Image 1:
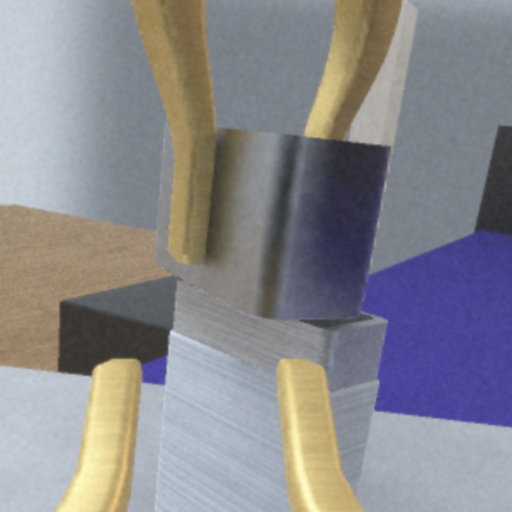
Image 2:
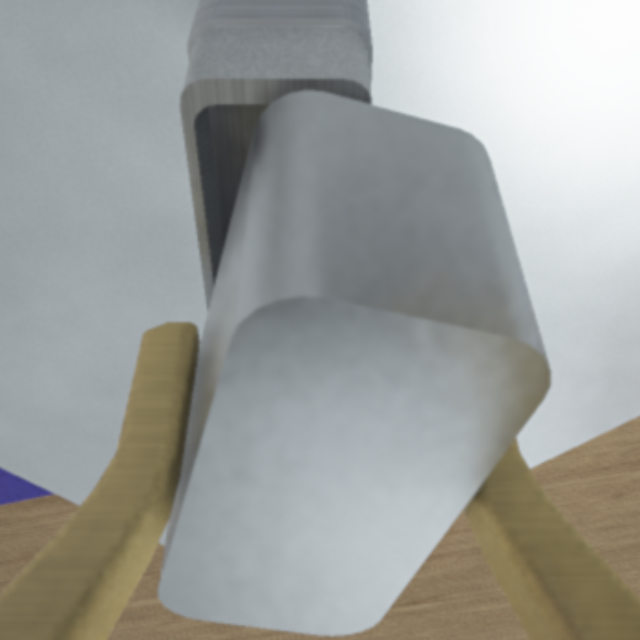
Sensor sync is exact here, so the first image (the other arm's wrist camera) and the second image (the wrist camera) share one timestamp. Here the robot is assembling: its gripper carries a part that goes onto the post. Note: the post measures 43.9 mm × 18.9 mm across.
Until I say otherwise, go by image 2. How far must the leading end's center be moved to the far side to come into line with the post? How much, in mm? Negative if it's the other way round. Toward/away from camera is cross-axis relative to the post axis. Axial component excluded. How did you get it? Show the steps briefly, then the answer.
Image 2: leading end at (321, 295), post at (282, 259)
Image 1: leading end at (247, 286), post at (276, 298)
Let g be the gap along the axis, d the offset away from image 2's camera, and s the offset to the right in image 2
s ≈ 4.6 mm
In image 2 it looks 4.0 mm out along the axis: 0.63 g + 0.78 d - 0.03 s = 4.0
In image 1 it looks 1.6 mm out along the axis: 0.98 g + 0.15 d - 0.16 s = 1.6
Solving: g = 1.8 mm, d = 3.9 mm
Answer: -3.9
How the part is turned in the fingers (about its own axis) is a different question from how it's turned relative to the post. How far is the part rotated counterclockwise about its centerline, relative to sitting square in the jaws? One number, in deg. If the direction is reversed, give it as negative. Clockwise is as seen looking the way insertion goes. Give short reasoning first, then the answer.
Across its leading end, its midline runs from (217, 273) to (419, 316)
Square in the fingers, that would run from (216, 295) to (426, 295)
So it's rolled about 16° clockwise
Answer: -16
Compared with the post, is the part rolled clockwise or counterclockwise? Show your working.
Across its leading end, its midline runs from (217, 273) to (419, 316)
Matched to the post, that would run from (216, 295) to (426, 295)
So it's rolled about 16° clockwise
Answer: clockwise
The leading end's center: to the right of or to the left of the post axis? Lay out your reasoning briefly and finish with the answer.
Leading end at (321, 295), post at (282, 259)
Gap along the axis ≈ 1.8 mm
Pushed straight on, it lands at (321, 285)
Its miss has a component of 39.3 px right
Scale that way ≈ 8.55 px/mm
Offset = 39.3 / 8.55 = 4.6 mm
Answer: right
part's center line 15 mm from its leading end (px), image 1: (257, 210)
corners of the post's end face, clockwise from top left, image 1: (172, 277), (234, 272), (393, 321), (332, 332)
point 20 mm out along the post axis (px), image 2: (275, 388)
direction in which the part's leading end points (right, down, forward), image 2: [0.00, -0.71, 0.70]
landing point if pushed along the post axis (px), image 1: (246, 295)
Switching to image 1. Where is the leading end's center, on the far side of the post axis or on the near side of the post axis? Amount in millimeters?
0.6 mm to the near side
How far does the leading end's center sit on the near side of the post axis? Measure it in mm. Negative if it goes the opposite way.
0.6
